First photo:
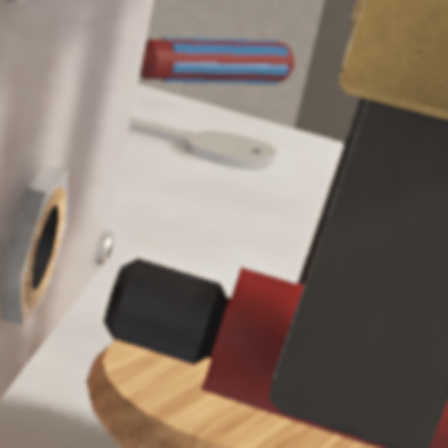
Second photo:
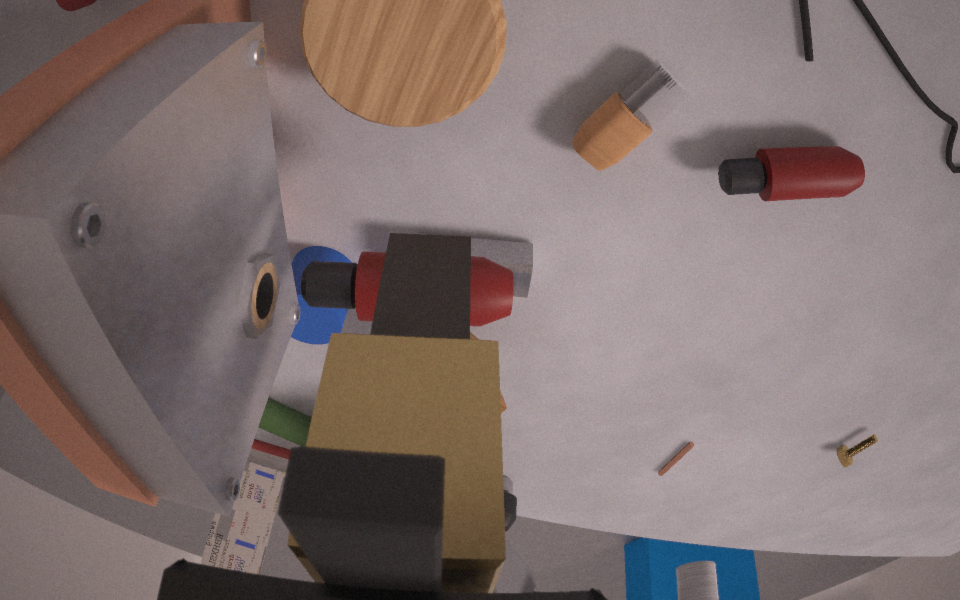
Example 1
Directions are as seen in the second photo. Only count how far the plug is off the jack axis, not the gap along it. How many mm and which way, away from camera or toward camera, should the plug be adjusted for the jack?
2 mm toward the camera.

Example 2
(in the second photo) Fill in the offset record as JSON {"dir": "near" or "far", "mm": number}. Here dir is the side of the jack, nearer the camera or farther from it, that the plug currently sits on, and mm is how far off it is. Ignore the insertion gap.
{"dir": "far", "mm": 2}

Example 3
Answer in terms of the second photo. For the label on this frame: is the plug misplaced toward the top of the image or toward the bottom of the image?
Top

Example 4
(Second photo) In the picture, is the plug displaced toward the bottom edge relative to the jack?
No

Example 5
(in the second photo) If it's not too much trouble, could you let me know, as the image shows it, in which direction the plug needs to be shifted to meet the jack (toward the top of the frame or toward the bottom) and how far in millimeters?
Toward the bottom of the frame, 4 mm

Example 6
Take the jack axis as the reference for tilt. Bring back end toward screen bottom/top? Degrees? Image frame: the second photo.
Toward screen bottom, 5°
